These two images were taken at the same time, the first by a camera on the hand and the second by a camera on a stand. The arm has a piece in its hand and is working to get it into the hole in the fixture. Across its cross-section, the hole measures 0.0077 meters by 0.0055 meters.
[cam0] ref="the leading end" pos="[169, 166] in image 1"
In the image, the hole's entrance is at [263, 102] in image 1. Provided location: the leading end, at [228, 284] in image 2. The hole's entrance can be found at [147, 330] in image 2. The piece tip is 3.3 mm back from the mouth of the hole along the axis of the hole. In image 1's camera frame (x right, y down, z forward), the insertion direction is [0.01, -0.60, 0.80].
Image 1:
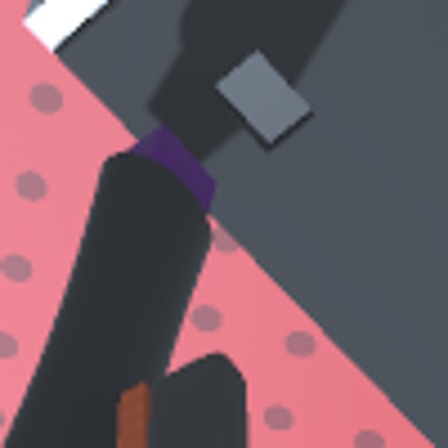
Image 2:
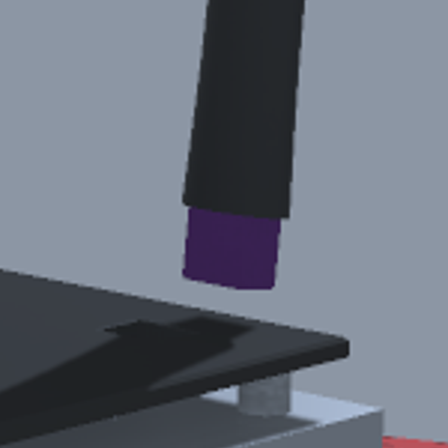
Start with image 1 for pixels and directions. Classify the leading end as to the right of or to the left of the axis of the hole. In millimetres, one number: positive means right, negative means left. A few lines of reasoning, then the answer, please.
Leading end at [169, 166], hole at [263, 102]
Gap along the axis ≈ 3.3 mm
Pushed straight in, it lands at [172, 150]
Its miss has a component of 85.0 px left
Scale that way ≈ 11.28 px/mm
Offset = 85.0 / 11.28 = 7.5 mm
=> -7.5
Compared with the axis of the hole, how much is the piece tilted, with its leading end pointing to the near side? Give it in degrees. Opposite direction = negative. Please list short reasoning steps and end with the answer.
Leading end at [169, 166]
30 mm back along its center line: [106, 362]
If it were straight, that would be at [144, 334]
The difference has a component of 34.0 px to the far side
At about 11.2 px/mm, that's 34.0 / 11.2 = 3.0 mm
Its back end leans asin(3.0 / 30) = 6° that way, so its leading end points to the near side
=> 6
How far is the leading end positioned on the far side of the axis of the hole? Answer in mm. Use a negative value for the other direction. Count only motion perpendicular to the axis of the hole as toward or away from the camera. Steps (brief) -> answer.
Image 1: leading end at [169, 166], hole at [263, 102]
Image 2: leading end at [228, 284], hole at [147, 330]
Let g be the gap along the axis, d the offset away from image 1's camera, and s the offset to the right in image 1
s ≈ -7.5 mm
In image 1 it looks 6.1 mm out along the axis: 0.4 g + 0.92 d + 0.04 s = 6.1
In image 2 it looks 4.4 mm out along the axis: 0.98 g + 0.22 d = 4.4
Solving: g = 3.2 mm, d = 5.5 mm
=> 5.5
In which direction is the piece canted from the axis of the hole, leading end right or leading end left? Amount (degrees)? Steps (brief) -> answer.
Leading end at [169, 166]
30 mm back along its center line: [106, 362]
If it were straight, that would be at [144, 334]
The difference has a component of 35.2 px left
At about 12.94 px/mm, that's 35.2 / 12.94 = 2.7 mm
Its back end leans asin(2.7 / 30) = 5° that way, so its leading end points right
=> Right, 5°
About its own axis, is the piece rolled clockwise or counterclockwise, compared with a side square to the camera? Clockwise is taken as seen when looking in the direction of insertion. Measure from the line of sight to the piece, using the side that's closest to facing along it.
Clockwise
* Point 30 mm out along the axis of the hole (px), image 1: [251, 262]
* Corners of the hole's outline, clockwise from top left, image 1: [210, 90], [257, 51], [315, 115], [268, 152]
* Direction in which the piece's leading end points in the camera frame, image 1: [0.11, -0.67, 0.74]
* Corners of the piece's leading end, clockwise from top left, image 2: [182, 278], [217, 278], [274, 289], [239, 289]
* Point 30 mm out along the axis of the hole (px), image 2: [148, 6]
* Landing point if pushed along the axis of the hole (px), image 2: [227, 318]
